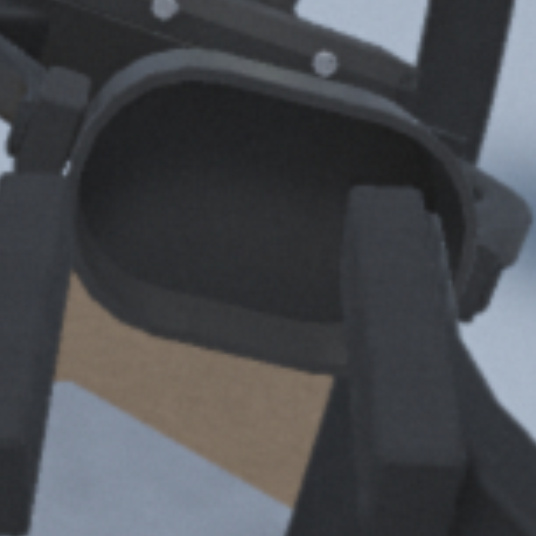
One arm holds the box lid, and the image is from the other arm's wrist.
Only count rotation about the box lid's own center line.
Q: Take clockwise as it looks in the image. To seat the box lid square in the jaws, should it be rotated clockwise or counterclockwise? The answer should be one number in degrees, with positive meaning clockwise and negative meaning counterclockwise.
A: 5
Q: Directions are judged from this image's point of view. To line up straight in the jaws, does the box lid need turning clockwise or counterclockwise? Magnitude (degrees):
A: 5° clockwise
